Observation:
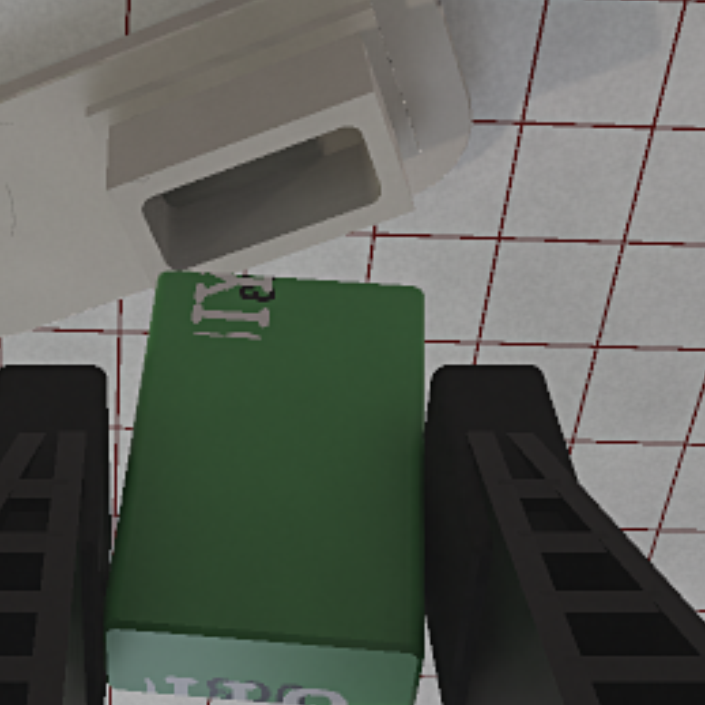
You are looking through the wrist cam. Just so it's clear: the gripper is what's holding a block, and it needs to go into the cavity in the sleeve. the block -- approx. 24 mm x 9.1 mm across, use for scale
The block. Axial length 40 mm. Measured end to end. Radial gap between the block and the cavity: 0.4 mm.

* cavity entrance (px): (261, 200)
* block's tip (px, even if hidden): (288, 311)
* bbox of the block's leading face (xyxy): [162, 270, 420, 352]
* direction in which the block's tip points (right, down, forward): [0.11, -0.75, 0.65]
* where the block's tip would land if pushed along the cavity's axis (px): (271, 165)
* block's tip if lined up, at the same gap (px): (276, 349)

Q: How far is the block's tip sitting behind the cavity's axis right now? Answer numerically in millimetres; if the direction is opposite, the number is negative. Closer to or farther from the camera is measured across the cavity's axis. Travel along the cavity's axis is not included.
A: -4.0

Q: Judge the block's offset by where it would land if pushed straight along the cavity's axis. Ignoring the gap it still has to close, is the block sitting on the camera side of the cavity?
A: Yes

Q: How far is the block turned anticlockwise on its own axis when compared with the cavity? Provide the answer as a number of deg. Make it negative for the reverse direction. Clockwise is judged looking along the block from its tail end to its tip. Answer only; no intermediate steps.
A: -22

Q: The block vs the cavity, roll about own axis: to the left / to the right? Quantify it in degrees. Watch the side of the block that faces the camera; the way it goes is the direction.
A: right, 22°

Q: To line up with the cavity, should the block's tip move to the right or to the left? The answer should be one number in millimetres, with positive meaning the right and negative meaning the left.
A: -1.4

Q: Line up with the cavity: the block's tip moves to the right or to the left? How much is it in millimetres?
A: left, 1.4 mm

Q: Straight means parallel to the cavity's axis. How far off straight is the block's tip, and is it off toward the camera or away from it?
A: 9°, toward the camera

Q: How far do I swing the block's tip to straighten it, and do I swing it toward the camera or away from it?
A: 9°, away from the camera

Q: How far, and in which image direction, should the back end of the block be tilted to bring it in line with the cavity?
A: 8° to the right

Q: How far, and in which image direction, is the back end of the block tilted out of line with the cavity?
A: 8° to the left
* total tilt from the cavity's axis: 12°
